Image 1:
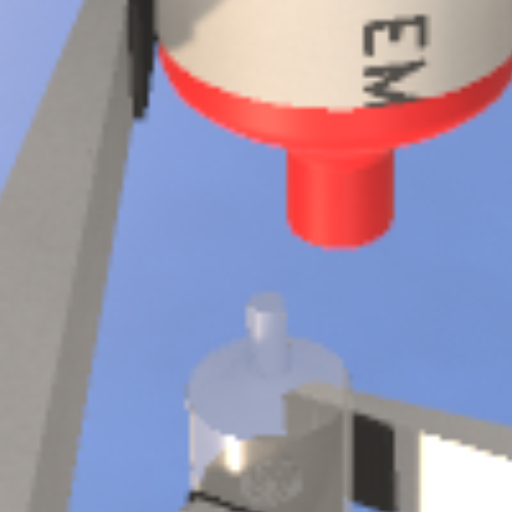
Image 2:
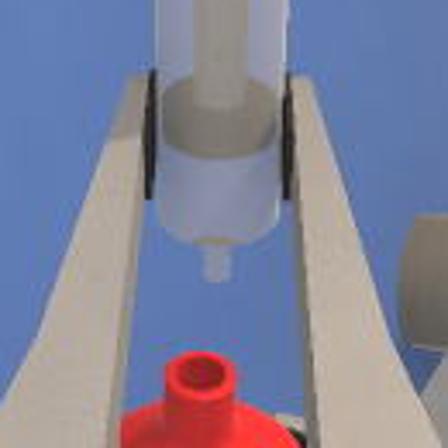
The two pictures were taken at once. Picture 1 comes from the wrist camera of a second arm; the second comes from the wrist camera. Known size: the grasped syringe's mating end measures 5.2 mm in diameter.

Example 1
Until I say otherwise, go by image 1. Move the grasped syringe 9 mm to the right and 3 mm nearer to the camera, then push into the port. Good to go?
Yes. It's already straight, so go ahead.
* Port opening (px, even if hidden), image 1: (340, 220)
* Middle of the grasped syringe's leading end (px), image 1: (267, 302)
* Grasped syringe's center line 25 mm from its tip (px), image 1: (271, 468)
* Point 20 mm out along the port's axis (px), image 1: (340, 363)
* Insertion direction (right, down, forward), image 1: [0.02, -0.93, -0.37]
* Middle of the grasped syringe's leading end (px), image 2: (216, 275)
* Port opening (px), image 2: (200, 373)
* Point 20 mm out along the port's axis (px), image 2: (203, 272)
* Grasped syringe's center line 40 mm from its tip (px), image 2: (220, 59)
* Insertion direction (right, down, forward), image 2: [-0.05, 0.91, 0.41]
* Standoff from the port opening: 13 mm
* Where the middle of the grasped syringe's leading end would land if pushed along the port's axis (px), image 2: (213, 339)
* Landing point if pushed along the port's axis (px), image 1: (265, 207)
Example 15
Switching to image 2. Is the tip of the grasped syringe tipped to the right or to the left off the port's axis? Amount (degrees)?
Right, 1°
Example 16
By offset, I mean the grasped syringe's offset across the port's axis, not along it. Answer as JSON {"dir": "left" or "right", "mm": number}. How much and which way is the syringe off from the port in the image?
{"dir": "right", "mm": 2}
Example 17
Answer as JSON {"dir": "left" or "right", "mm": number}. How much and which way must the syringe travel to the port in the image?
{"dir": "left", "mm": 2}
